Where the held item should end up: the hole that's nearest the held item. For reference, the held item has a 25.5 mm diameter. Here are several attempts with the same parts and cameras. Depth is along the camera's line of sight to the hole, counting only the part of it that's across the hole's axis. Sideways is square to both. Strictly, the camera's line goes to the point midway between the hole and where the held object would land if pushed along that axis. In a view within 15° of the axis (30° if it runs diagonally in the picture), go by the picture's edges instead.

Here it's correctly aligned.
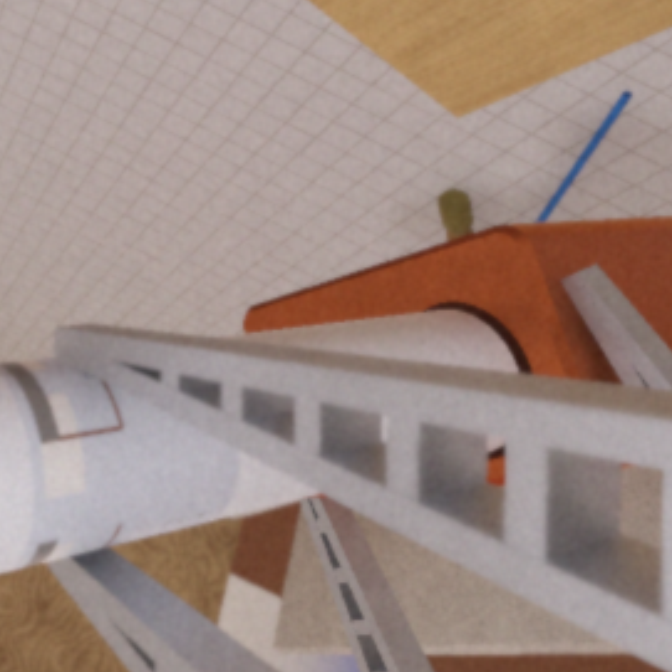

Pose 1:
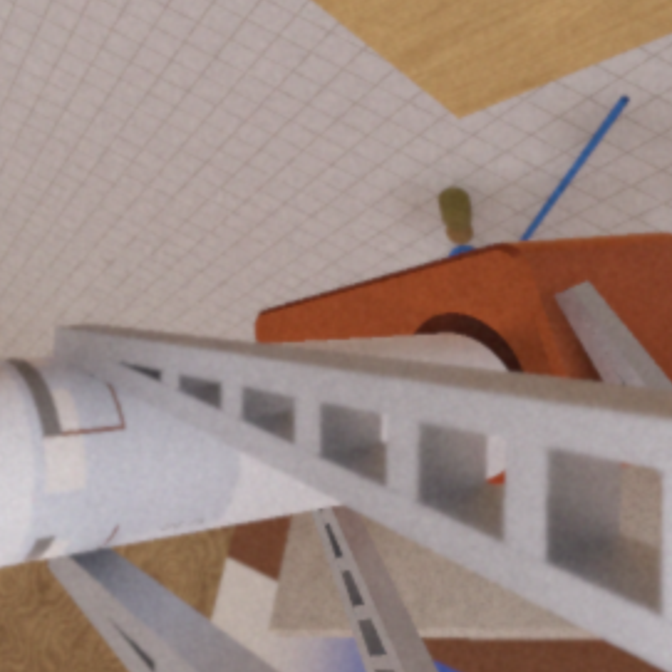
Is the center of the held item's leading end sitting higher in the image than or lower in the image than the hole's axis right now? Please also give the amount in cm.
Lower, 0.34 cm
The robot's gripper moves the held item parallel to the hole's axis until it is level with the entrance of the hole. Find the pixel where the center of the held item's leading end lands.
(502, 396)

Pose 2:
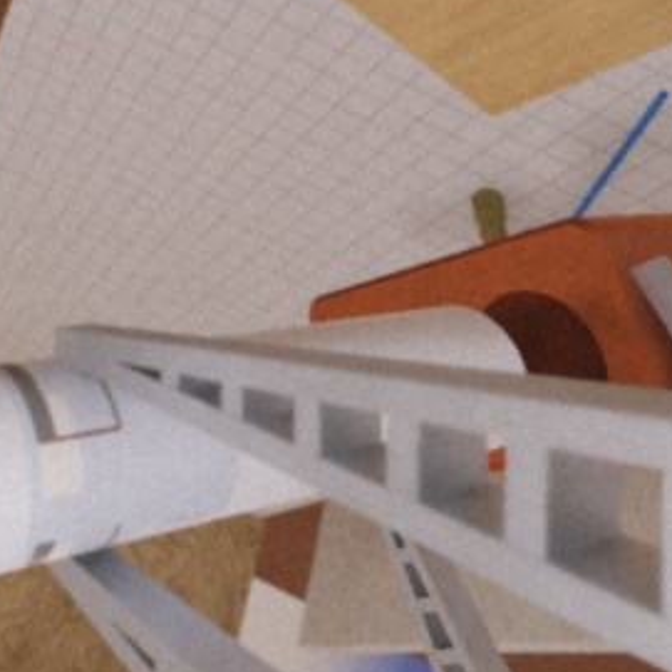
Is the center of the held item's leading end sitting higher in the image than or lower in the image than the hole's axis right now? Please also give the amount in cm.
Lower, 0.01 cm
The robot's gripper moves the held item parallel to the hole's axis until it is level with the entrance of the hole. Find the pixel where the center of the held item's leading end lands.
(536, 364)

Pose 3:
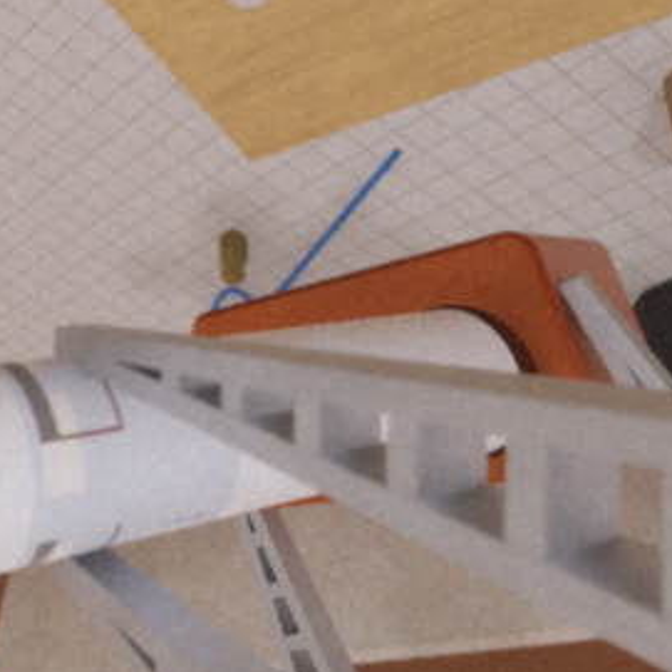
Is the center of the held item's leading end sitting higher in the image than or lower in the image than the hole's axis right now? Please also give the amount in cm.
Higher, 0.01 cm
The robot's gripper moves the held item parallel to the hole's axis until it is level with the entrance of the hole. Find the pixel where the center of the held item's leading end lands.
(471, 377)
